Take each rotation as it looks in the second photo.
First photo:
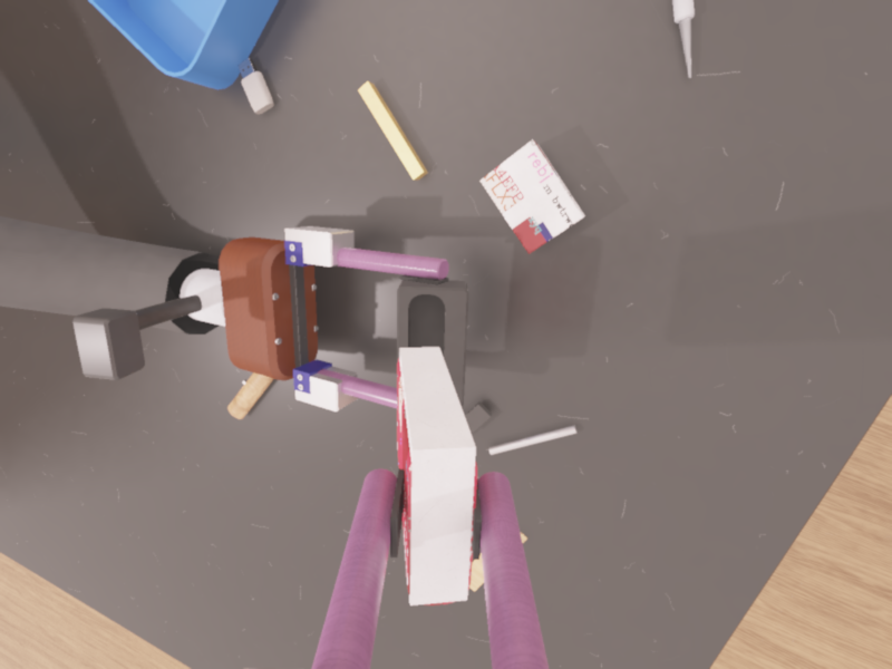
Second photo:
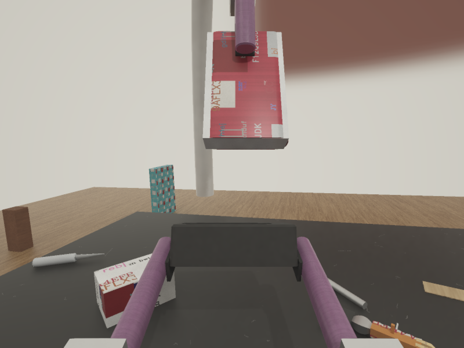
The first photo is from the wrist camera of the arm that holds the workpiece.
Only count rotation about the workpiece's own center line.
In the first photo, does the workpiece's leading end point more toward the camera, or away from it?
away
